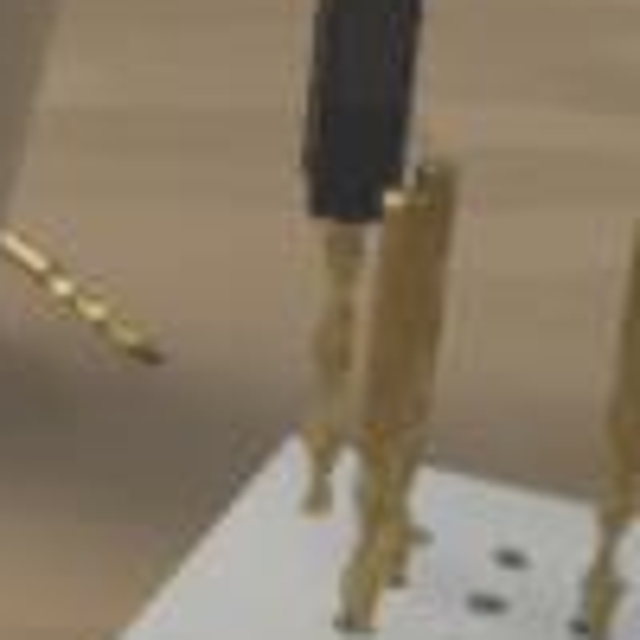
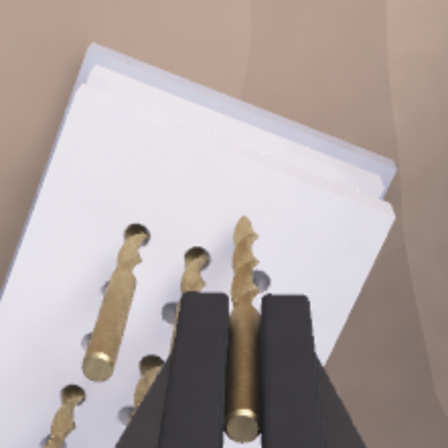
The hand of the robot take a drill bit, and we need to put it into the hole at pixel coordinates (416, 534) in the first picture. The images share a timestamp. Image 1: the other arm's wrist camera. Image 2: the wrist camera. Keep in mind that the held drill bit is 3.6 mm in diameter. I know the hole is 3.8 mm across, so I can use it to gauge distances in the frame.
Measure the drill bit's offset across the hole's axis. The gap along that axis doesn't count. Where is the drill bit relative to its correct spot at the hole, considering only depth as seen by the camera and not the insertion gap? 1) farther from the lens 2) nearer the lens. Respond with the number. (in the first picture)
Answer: 2
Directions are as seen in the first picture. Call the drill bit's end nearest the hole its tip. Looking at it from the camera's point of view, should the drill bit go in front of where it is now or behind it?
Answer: behind
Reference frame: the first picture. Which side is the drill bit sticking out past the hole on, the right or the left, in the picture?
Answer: left
